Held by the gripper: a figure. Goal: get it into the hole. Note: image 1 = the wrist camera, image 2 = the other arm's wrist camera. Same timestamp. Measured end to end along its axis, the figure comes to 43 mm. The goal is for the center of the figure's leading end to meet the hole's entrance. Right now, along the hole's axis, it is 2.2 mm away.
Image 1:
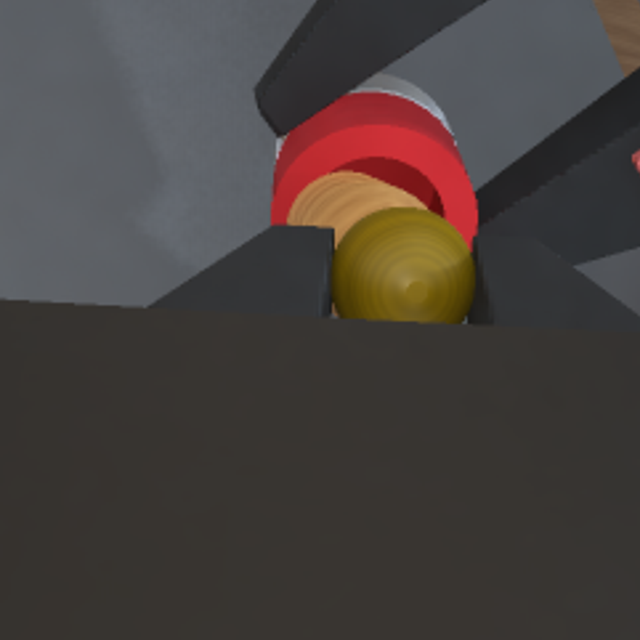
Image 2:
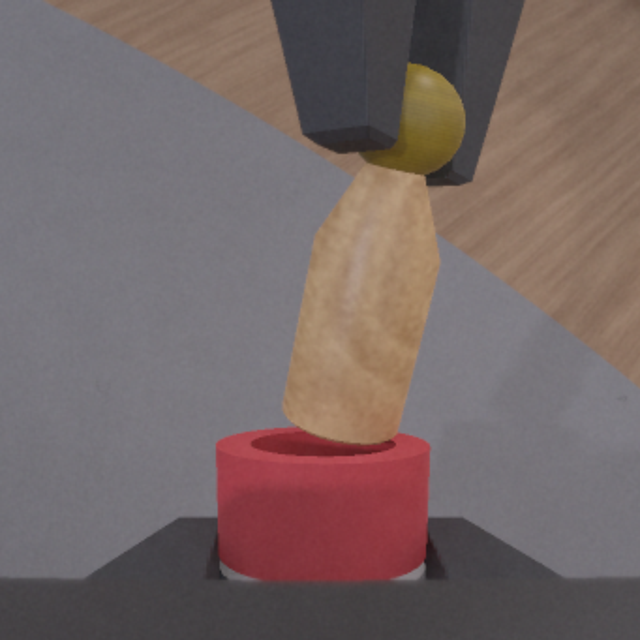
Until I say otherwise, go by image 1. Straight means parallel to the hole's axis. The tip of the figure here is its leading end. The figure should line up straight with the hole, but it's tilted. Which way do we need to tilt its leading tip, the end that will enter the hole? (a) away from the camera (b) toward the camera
b

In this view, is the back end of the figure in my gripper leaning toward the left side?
No

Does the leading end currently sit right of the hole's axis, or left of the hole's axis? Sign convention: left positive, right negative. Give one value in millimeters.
3.6

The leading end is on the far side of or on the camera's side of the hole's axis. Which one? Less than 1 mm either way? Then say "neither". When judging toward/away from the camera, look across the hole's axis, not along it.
neither

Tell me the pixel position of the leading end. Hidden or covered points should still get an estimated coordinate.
(345, 230)

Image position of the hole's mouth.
(374, 223)

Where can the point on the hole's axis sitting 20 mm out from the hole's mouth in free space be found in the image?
(385, 299)

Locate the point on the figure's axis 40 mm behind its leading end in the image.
(410, 286)

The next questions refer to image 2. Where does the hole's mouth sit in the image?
(323, 442)

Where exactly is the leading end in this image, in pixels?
(339, 420)

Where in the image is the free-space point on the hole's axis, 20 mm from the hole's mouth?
(323, 271)

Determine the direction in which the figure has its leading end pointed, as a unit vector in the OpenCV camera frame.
[-0.18, 0.85, 0.50]

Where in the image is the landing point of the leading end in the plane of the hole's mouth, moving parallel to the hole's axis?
(339, 438)

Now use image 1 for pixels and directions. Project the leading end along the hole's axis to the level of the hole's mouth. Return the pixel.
(344, 223)

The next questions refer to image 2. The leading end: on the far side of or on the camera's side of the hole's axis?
far side
